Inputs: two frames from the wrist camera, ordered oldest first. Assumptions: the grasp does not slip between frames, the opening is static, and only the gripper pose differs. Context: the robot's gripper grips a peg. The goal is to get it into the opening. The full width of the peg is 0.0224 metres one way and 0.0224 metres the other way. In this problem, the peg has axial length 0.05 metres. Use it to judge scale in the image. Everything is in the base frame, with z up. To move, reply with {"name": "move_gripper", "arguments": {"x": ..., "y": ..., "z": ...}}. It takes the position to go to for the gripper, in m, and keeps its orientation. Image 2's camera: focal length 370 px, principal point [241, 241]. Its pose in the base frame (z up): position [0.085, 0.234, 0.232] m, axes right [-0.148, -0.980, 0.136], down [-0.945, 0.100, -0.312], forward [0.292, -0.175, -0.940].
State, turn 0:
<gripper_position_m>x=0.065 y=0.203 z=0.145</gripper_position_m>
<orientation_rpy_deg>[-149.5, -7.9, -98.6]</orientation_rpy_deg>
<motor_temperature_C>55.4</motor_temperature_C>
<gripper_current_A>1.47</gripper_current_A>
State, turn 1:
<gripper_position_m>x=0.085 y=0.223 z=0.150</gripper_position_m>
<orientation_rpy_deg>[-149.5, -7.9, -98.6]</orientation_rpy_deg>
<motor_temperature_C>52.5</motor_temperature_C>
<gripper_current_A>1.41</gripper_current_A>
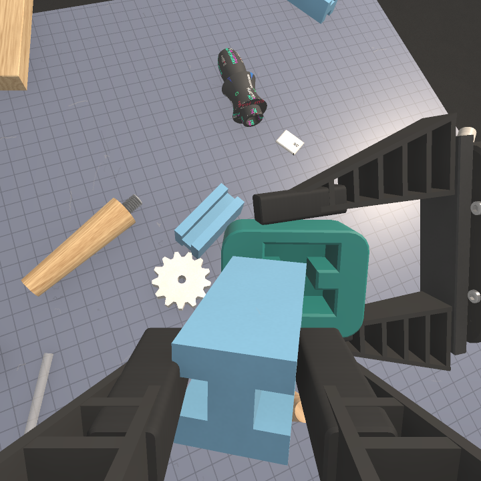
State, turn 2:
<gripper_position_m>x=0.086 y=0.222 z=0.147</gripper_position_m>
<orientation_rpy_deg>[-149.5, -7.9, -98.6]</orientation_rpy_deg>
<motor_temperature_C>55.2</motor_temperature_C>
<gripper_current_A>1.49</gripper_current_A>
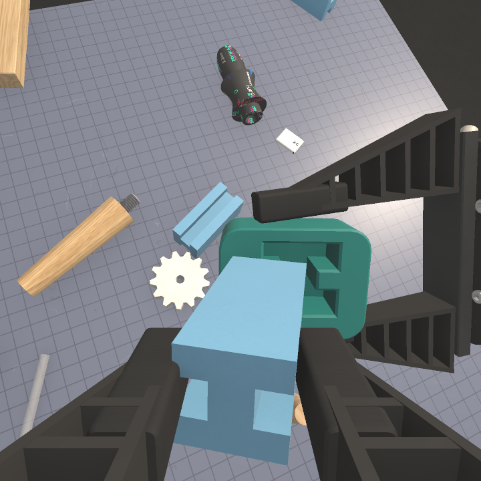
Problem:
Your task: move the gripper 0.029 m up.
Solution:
{"name": "move_gripper", "arguments": {"x": 0.086, "y": 0.222, "z": 0.176}}
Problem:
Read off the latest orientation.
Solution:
[-149.5, -7.9, -98.6]
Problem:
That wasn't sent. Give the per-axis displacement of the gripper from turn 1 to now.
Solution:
x=0.001 y=-0.001 z=-0.003
